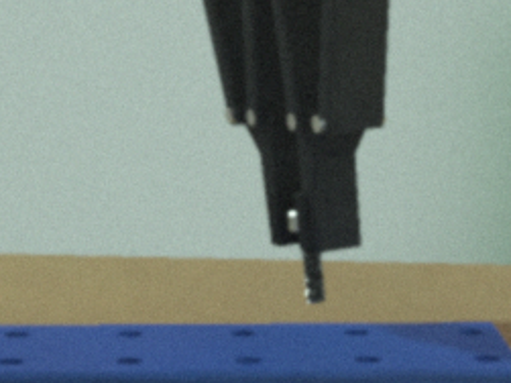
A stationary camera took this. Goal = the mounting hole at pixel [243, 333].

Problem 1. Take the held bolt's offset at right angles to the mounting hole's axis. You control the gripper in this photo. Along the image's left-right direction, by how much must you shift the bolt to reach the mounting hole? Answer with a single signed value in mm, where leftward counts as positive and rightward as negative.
+20.5 mm

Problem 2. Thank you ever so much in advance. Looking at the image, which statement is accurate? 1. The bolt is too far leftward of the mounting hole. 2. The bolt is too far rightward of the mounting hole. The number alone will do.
2

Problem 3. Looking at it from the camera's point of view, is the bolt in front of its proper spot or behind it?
behind

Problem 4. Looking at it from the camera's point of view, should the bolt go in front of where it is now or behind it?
front

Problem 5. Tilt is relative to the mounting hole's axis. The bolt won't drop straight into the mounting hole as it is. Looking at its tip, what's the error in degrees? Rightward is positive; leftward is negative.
+5.1°

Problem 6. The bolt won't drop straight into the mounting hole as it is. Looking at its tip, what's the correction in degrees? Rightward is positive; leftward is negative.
-5.1°

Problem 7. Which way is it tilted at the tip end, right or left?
right
